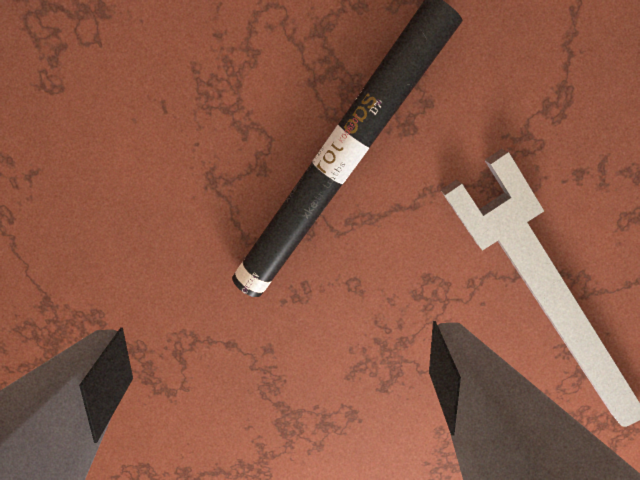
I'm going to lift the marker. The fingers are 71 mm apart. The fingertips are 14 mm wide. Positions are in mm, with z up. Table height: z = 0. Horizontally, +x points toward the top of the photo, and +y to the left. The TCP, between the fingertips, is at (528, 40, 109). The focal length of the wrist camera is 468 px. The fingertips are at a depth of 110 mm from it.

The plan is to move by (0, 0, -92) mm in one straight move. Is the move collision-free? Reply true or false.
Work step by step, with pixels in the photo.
Path of the gripper's tip: (279, 350) to (295, 220)
Height above the table: 109 mm to 17 mm
Nothing is in the way.
Answer: true
